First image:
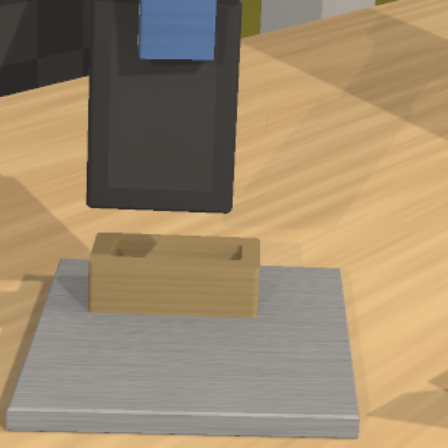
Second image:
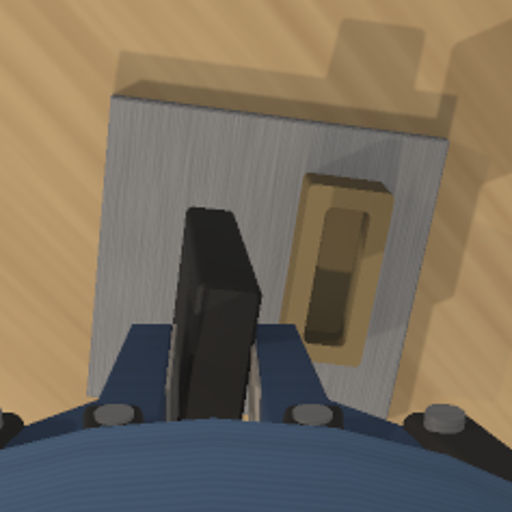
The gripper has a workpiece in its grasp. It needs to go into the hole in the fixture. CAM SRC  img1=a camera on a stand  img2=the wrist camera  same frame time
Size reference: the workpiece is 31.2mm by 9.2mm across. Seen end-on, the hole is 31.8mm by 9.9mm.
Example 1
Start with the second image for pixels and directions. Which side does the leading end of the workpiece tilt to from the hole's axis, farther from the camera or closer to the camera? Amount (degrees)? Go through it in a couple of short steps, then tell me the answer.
If it were straight, the workpiece would be seen about 18° from end-on
It's seen about 19° from end-on
Its rear end leans 19 - 18 = 1° farther from the camera, so its leading end points closer to the camera
Final answer: closer, 1 degree
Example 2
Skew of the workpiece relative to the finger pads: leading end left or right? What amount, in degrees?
left, 4 degrees
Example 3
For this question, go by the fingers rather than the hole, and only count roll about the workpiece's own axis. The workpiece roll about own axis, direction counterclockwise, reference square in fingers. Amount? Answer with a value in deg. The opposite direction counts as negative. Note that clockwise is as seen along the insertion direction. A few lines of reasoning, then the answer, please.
Across its leading end, its midline runs from (180, 284) to (220, 288)
Square in the fingers, that would run from (180, 286) to (221, 285)
So it's rolled about 7° clockwise
Final answer: -7
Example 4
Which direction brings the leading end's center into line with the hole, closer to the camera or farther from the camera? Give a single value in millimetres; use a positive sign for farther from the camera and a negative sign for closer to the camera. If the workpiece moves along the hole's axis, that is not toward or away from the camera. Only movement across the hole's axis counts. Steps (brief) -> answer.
The second image: leading end at (200, 286), hole at (336, 279)
The first image: leading end at (160, 205), hole at (176, 250)
Let g be the gap along the axis, d the offset away from the second image's camera, and s the offset to the right in the second image
s ≈ -27.6 mm
In the second image it looks -9.0 mm out along the axis: 0.33 g + 0.92 d + 0.2 s = -9.0
In the first image it looks 9.6 mm out along the axis: 0.92 g + 0.12 d + 0.39 s = 9.6
Solving: g = 23.7 mm, d = -12.3 mm
Final answer: 12.3
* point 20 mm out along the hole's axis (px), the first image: (179, 173)
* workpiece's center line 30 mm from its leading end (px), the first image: (165, 70)
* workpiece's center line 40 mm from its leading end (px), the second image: (214, 370)
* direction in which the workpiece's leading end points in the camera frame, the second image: [-0.07, -0.39, 0.92]
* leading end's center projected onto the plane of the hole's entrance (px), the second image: (202, 252)
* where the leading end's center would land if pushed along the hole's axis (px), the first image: (157, 304)
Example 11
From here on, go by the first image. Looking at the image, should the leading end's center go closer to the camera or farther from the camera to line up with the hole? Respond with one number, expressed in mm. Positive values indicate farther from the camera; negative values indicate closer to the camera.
30.0
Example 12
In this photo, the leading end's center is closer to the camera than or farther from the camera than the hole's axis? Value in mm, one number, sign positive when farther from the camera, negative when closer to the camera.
-30.0
